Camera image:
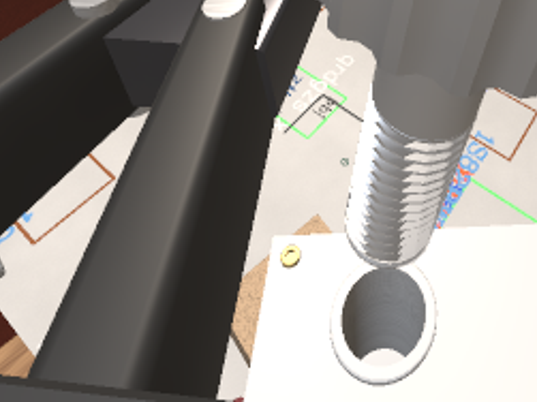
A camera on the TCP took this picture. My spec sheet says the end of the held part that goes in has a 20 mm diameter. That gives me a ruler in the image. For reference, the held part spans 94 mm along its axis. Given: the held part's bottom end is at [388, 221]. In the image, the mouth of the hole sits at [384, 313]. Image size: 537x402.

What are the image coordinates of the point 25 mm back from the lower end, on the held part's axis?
[407, 155]
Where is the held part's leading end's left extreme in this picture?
[347, 219]
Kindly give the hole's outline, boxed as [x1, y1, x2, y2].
[341, 266, 425, 366]
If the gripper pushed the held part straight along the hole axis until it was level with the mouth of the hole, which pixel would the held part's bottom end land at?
[386, 292]
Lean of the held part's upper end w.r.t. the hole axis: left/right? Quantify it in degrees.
7.6° right
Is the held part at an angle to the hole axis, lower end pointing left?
yes
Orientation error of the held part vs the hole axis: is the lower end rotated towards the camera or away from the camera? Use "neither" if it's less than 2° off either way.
neither
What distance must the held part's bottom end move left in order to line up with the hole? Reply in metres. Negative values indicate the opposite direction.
0.0005
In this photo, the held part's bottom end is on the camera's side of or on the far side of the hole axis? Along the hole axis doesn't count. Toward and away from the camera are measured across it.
far side
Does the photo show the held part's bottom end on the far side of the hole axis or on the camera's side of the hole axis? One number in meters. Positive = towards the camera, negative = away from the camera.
-0.0045
